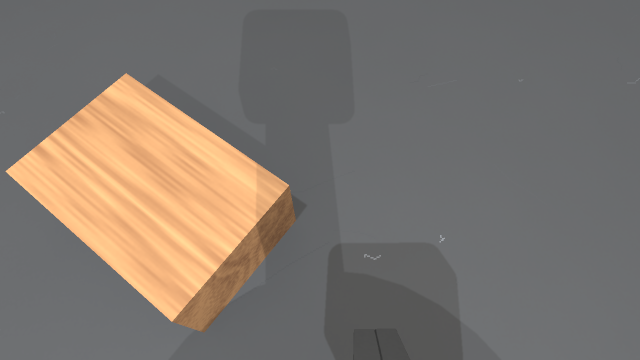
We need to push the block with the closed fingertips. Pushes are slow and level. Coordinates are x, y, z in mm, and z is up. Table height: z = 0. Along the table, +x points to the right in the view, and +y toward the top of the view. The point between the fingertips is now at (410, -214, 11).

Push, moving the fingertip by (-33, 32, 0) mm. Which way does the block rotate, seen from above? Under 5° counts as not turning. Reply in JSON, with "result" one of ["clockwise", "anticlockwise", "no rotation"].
{"result": "anticlockwise"}

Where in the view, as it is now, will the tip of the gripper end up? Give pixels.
(229, 213)
